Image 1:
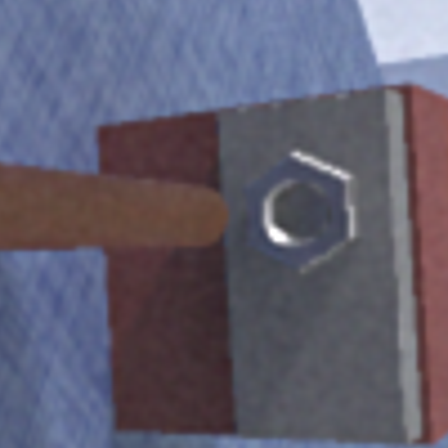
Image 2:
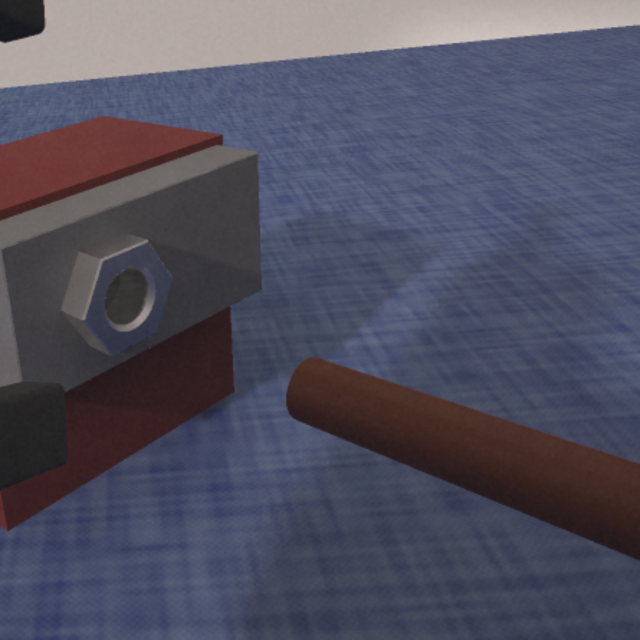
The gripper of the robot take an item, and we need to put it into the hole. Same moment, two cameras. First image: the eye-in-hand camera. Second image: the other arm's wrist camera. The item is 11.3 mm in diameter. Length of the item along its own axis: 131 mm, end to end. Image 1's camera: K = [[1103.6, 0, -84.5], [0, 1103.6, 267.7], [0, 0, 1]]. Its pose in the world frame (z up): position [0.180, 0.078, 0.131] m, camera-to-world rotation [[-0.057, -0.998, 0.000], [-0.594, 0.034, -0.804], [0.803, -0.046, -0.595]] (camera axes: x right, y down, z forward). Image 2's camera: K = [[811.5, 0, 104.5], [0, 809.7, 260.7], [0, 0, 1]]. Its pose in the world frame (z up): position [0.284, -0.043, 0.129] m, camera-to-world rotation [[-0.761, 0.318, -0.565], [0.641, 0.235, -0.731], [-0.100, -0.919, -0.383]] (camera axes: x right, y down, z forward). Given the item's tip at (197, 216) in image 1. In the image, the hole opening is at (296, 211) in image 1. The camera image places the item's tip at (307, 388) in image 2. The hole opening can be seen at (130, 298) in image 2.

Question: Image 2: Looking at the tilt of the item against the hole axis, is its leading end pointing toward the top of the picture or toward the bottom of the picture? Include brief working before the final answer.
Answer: Leading end at (307, 388)
30 mm back along its center line: (478, 452)
If it were straight, that would be at (479, 461)
The difference has a component of 8.1 px toward the top of the picture
At about 6.97 px/mm, that's 8.1 / 6.97 = 1.2 mm
Its tail end leans asin(1.2 / 30) = 2° that way, so its leading end points toward the bottom of the picture
Answer: Down

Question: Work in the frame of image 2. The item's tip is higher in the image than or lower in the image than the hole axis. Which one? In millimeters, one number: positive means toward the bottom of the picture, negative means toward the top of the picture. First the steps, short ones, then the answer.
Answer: Leading end at (307, 388), hole at (130, 298)
Gap along the axis ≈ 44.0 mm
Pushed straight in, it lands at (134, 316)
Its miss has a component of 15.0 px toward the bottom of the picture
Scale that way ≈ 4.78 px/mm
Offset = 15.0 / 4.78 = 3.1 mm
Answer: +3.1

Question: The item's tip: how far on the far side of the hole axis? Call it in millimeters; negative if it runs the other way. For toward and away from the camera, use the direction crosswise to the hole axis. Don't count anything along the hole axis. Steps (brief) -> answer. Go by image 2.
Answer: Image 2: leading end at (307, 388), hole at (130, 298)
Image 1: leading end at (197, 216), hole at (296, 211)
Let g be the gap along the axis, d the offset away from image 2's camera, and s the offset downward in image 2
s ≈ 3.1 mm
In image 2 it looks 33.7 mm out along the axis: 0.72 g + 0.69 d - 0.01 s = 33.7
In image 1 it looks 0.8 mm across the axis (down is positive): 0.84 d - 0.54 s = 0.8
Solving: g = 44.0 mm, d = 2.9 mm
Answer: +2.9

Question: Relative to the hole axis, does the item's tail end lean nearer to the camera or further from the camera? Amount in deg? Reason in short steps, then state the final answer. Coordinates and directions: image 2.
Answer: Leading end at (307, 388)
30 mm back along its center line: (478, 452)
If it were straight, that would be at (479, 461)
The difference has a component of 3.7 px nearer to the camera
At about 2.6 px/mm, that's 3.7 / 2.6 = 1.4 mm
Its tail end leans asin(1.4 / 30) = 3° that way, so its leading end points further from the camera
Answer: 3° nearer

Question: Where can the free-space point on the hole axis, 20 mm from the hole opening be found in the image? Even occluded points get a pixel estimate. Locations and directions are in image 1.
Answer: (264, 211)

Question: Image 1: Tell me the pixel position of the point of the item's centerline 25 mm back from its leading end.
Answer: (147, 214)

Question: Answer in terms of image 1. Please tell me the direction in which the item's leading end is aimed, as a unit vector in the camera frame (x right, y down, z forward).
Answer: [0.55, -0.02, 0.84]

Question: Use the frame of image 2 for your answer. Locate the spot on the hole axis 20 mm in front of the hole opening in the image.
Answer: (201, 326)

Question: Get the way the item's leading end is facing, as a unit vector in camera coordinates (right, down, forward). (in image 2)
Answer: [-0.63, -0.18, 0.76]

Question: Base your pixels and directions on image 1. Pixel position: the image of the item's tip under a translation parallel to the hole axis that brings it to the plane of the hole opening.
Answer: (276, 215)
